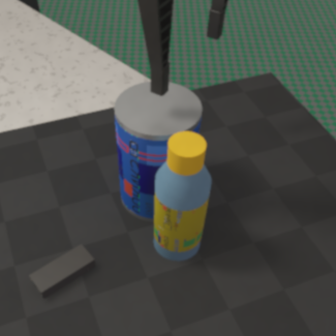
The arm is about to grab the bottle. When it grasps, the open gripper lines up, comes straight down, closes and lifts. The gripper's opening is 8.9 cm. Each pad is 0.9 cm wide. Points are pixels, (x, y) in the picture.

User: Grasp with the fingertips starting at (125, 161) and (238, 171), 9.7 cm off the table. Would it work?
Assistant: Yes.
